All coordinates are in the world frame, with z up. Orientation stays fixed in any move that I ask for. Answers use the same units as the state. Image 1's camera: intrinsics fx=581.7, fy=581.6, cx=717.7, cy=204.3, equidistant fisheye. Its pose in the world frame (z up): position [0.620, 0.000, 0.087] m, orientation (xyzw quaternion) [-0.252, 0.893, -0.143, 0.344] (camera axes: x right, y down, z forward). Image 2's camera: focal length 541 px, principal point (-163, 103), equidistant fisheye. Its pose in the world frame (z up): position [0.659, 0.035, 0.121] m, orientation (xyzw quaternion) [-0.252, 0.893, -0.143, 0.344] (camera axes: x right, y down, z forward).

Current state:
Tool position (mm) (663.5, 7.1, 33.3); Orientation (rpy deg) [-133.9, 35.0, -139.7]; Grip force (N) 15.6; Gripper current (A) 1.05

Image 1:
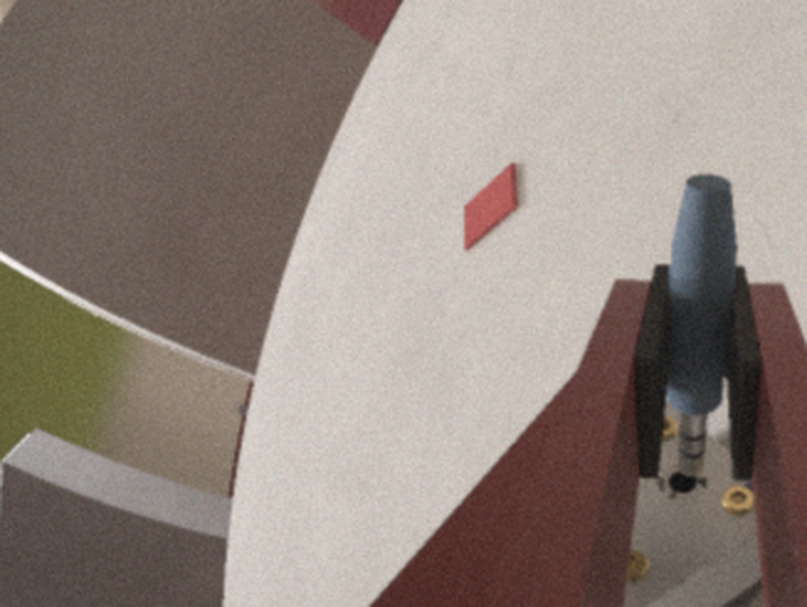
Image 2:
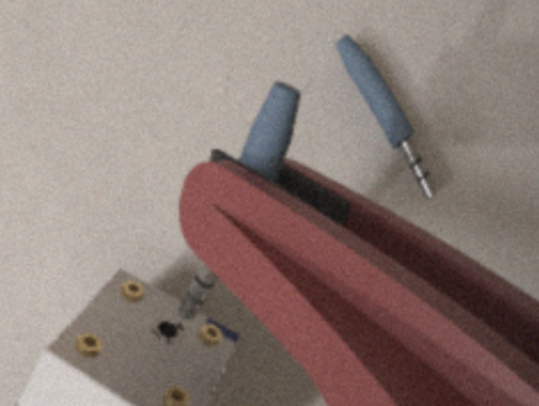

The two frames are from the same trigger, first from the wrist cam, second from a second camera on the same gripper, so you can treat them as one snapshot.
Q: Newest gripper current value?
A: 1.05 A
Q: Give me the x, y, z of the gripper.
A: (663.5, 7.1, 33.3)
